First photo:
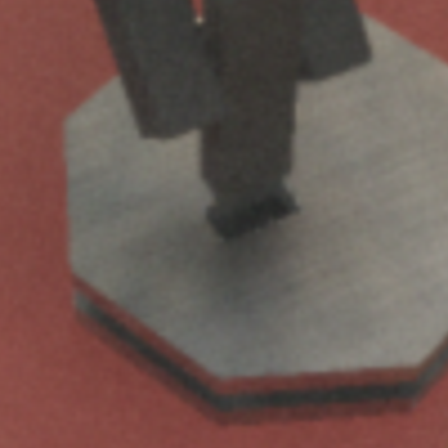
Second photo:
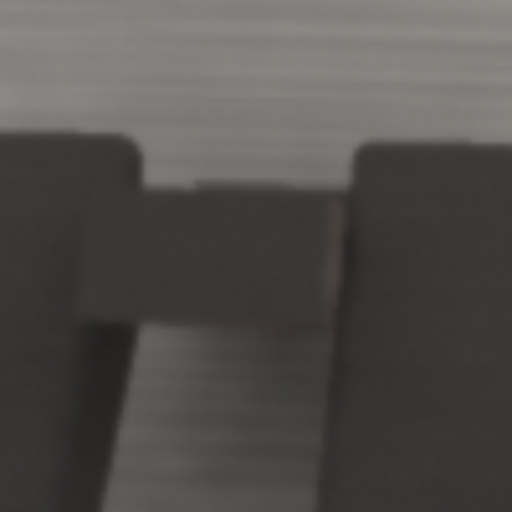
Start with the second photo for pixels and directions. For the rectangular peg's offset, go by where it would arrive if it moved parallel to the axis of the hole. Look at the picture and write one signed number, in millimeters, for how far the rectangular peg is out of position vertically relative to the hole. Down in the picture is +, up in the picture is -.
+2.8 mm
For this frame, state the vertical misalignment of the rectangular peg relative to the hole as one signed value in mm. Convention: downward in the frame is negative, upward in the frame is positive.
-2.8 mm
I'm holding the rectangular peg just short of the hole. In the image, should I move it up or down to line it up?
up
